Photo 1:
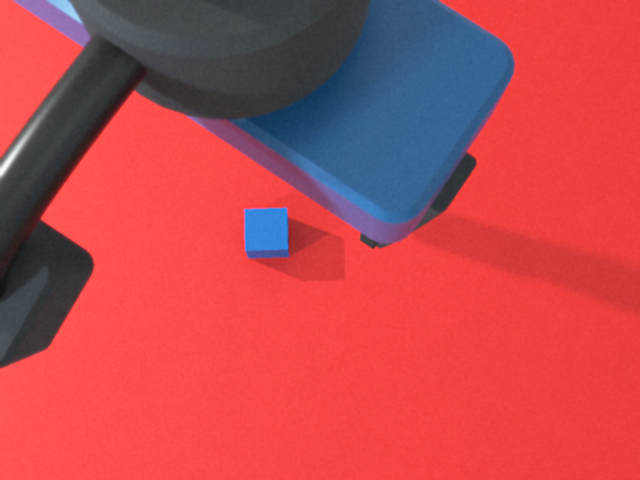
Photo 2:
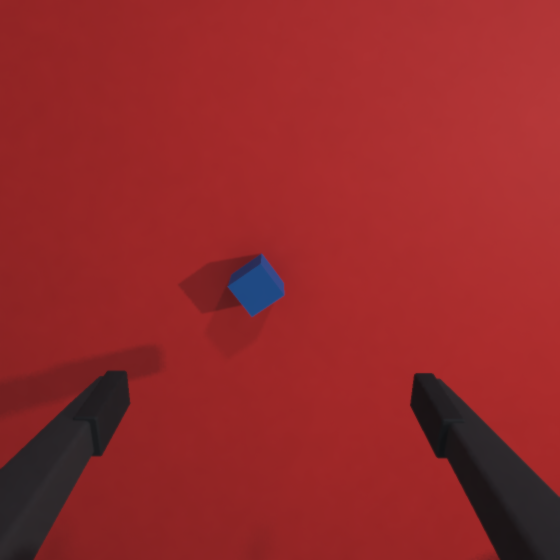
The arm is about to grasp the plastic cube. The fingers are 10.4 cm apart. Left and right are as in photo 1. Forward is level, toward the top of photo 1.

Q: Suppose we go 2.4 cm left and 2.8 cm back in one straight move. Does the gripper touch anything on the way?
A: No.
